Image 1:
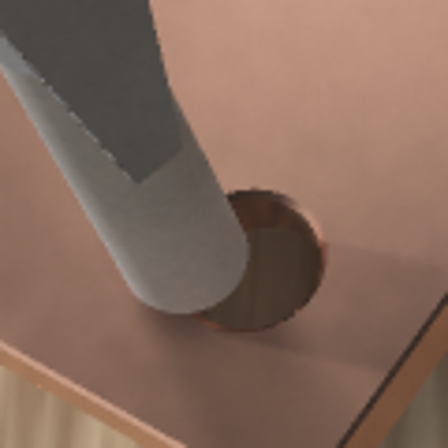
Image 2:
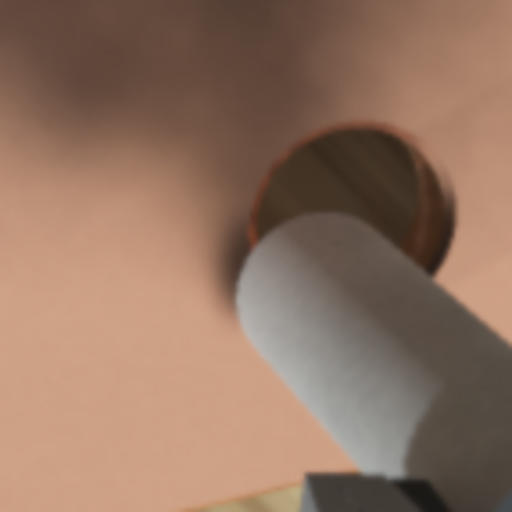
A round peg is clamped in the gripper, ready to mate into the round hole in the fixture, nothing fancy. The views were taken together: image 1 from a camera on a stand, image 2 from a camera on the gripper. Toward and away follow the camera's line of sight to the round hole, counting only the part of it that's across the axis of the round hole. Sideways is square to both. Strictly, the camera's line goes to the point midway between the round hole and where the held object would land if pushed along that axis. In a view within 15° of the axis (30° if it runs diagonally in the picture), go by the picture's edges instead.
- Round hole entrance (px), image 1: [247, 260]
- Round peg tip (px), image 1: [185, 256]
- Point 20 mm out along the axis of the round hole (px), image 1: [180, 139]
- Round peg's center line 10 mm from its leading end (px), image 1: [153, 199]
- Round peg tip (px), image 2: [318, 292]
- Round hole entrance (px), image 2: [353, 223]
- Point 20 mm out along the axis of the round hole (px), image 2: [462, 331]
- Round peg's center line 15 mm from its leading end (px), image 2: [403, 377]
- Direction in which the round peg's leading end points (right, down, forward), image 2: [-0.07, -0.32, 0.95]
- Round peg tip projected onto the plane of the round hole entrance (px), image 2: [307, 280]
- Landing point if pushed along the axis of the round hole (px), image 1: [193, 269]
